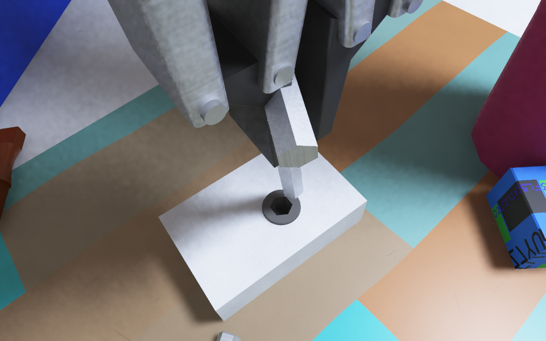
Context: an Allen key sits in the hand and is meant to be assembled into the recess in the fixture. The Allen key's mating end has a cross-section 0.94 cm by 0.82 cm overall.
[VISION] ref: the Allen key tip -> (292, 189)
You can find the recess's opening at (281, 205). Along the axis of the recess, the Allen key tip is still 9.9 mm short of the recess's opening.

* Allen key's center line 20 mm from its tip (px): (289, 168)
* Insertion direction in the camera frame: [0.06, 0.54, 0.84]
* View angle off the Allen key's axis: 23°
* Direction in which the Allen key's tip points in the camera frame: [0.12, 0.44, 0.89]
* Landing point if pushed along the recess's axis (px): (293, 200)
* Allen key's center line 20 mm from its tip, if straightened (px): (292, 163)
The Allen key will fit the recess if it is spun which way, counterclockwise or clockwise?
counterclockwise
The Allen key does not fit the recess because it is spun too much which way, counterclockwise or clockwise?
clockwise
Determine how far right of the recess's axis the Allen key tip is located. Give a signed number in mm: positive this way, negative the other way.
5.5
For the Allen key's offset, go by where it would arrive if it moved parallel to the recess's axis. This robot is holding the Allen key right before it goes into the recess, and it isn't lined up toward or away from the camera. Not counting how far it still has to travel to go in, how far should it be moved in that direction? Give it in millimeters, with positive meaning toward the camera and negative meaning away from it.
+2.3 mm
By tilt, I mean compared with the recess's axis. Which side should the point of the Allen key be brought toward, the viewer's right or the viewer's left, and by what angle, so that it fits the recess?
The viewer's left, 4°
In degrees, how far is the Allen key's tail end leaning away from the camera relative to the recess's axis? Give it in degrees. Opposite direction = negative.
-7
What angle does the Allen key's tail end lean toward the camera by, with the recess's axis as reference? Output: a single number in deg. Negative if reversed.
7
